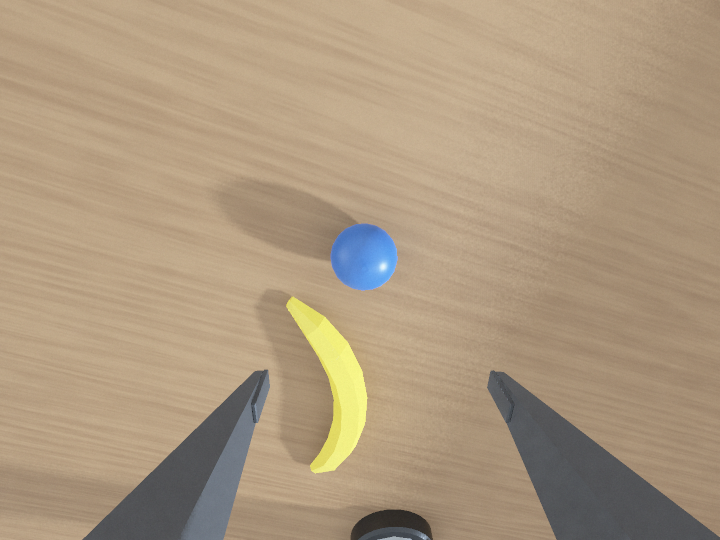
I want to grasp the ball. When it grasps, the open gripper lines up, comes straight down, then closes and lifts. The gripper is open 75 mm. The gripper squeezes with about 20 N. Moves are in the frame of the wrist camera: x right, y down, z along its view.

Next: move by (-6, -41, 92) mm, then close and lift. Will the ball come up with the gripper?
No.
